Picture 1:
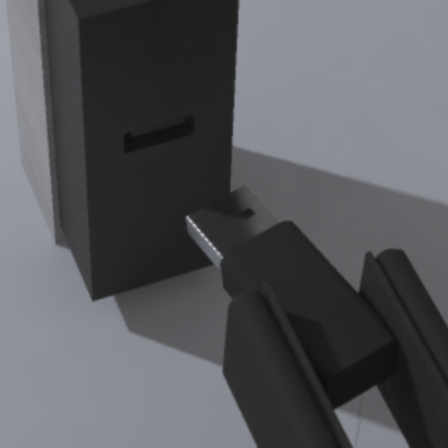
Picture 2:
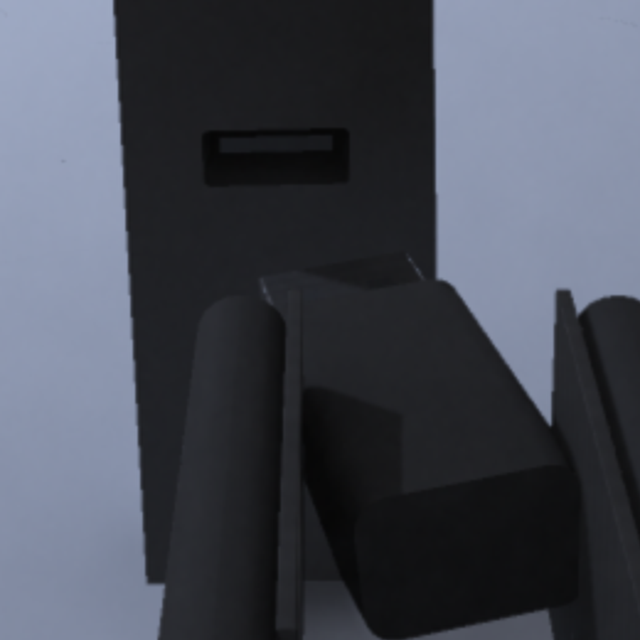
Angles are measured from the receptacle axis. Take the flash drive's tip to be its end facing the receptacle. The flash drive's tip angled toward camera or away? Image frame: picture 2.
away

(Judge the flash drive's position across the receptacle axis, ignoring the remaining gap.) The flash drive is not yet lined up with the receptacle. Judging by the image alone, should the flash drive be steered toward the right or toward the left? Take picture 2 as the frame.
Toward the left

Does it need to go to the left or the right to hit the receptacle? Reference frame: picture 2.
left

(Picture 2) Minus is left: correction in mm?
-5.1 mm

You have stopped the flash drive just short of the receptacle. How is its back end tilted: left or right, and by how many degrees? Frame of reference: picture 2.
Right, 10.5°

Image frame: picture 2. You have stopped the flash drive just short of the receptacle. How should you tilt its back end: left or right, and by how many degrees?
Left, 10.5°

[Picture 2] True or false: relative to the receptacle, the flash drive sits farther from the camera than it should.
True

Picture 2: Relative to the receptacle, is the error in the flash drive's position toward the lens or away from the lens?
Away from the lens

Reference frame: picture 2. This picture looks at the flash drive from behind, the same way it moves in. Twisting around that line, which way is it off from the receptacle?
Counterclockwise.

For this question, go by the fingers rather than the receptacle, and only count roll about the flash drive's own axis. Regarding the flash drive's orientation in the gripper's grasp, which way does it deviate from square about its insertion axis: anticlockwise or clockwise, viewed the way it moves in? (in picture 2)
Anticlockwise

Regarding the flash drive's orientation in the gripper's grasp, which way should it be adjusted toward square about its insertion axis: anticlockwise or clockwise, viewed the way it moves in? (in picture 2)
Clockwise

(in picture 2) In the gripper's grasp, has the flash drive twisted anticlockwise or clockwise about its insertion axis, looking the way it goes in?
Anticlockwise
